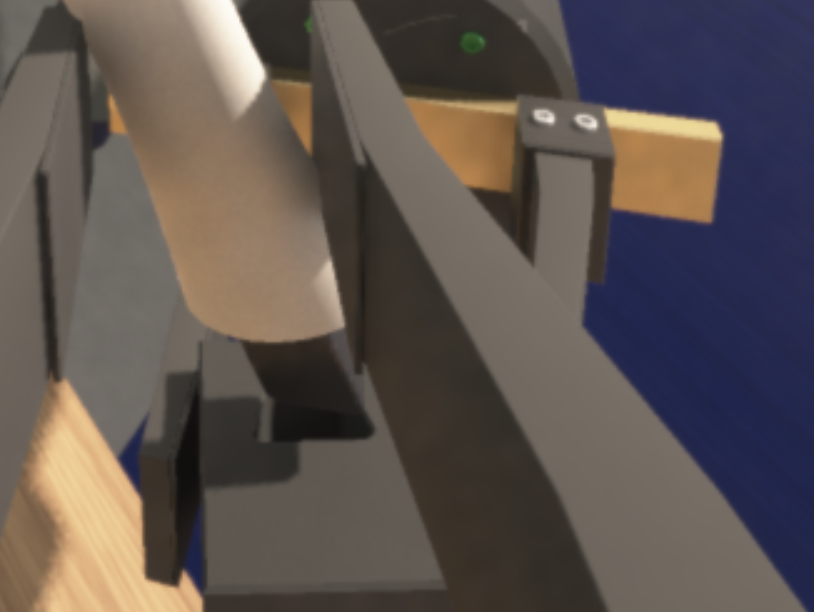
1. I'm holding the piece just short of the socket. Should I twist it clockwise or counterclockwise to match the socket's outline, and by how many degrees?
Counterclockwise, 29 degrees.

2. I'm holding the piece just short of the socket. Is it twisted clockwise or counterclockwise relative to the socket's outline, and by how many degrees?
Clockwise, 29 degrees.

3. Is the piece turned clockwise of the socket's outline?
Yes.

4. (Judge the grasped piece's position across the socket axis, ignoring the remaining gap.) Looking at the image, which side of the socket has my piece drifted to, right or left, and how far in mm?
Right, 2 mm

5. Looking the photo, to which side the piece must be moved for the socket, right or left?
Left

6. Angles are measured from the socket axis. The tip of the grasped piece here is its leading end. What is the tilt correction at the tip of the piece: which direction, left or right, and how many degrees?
Left, 21°

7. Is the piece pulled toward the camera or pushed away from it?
pulled

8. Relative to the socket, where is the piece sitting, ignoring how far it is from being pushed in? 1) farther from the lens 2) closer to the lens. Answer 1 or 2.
2
